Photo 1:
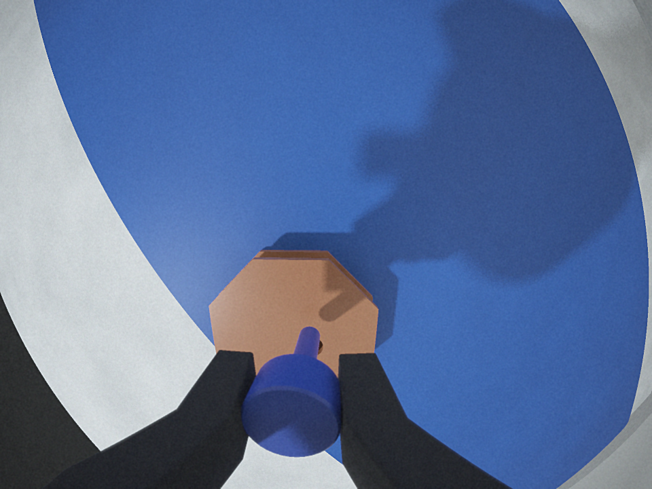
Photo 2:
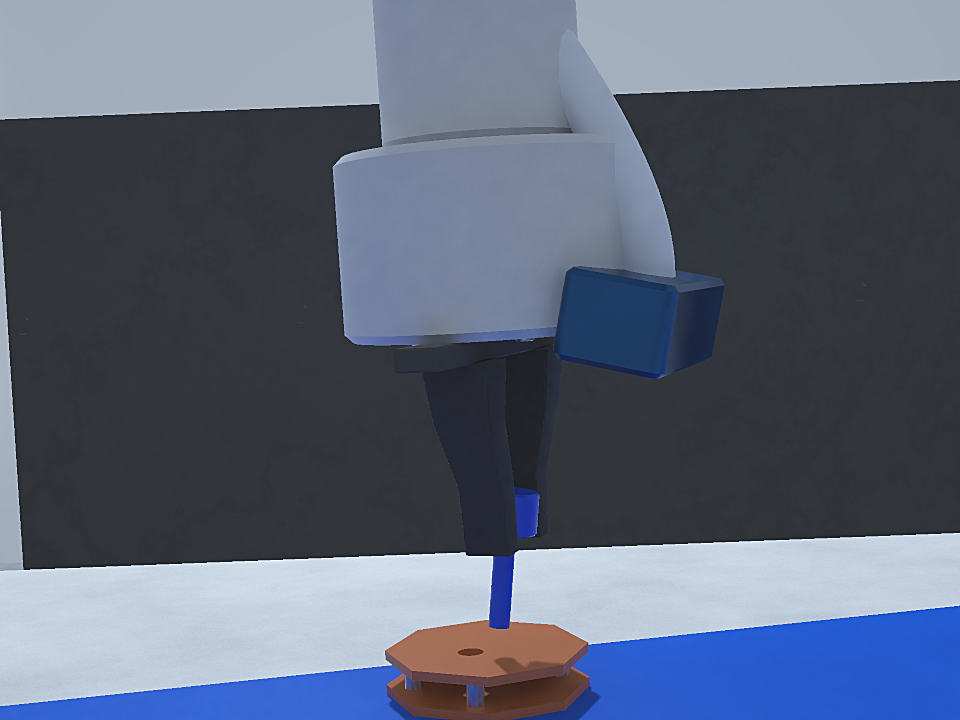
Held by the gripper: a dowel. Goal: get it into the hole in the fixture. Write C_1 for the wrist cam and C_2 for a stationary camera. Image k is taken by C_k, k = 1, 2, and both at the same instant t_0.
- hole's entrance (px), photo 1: (312, 346)
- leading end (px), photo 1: (309, 335)
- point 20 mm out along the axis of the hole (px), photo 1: (310, 385)
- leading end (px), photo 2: (499, 626)
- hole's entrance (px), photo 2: (470, 652)
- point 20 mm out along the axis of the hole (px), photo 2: (467, 582)
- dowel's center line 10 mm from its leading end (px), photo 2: (501, 591)
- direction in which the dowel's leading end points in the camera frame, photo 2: [-0.07, 1.00, 0.05]
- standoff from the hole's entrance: 8 mm
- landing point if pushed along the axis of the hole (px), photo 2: (500, 653)
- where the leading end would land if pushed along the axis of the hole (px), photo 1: (310, 323)
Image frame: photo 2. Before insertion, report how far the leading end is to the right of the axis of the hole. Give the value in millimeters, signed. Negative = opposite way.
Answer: 8
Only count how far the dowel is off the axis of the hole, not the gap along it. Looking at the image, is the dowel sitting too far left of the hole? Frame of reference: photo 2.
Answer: No
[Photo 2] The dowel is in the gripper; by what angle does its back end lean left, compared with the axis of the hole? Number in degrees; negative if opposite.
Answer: -6
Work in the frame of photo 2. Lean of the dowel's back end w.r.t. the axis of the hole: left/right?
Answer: right
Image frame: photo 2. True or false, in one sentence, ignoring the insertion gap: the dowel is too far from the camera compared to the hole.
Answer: False, it is not too far from the camera.
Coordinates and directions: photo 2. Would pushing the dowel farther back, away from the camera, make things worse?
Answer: No
